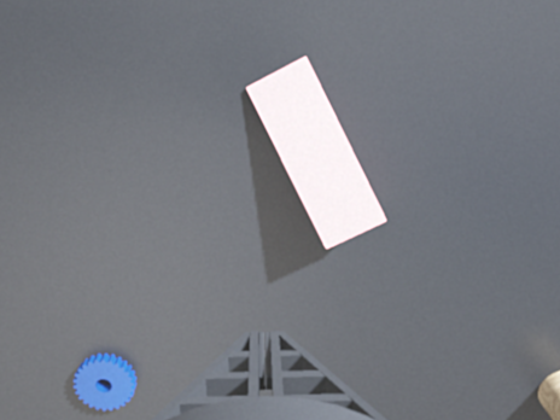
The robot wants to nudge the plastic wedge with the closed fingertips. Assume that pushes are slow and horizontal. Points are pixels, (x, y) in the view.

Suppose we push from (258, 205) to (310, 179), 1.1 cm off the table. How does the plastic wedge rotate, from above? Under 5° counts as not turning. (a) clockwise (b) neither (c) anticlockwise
b
